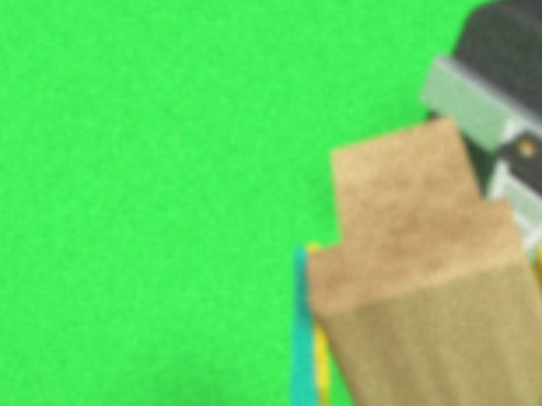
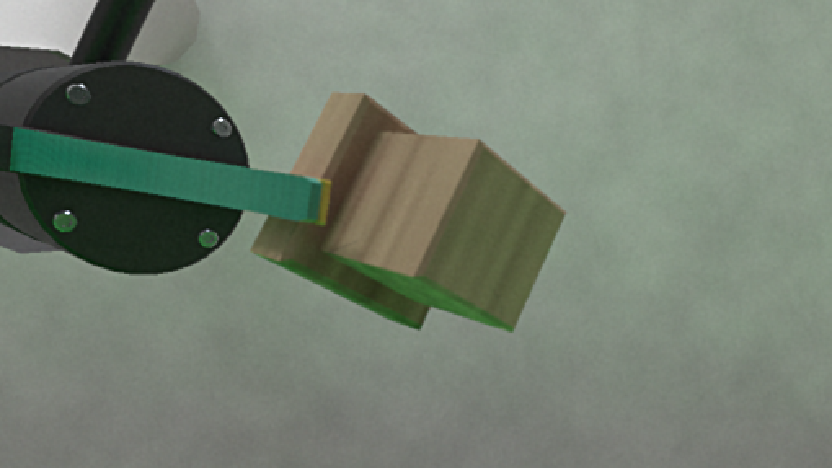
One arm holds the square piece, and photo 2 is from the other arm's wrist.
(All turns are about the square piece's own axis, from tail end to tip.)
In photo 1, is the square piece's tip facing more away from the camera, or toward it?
Away

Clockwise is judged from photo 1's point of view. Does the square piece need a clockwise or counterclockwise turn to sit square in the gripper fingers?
Clockwise

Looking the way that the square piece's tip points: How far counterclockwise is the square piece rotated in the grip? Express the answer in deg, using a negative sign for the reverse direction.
+20

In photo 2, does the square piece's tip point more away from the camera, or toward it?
Toward
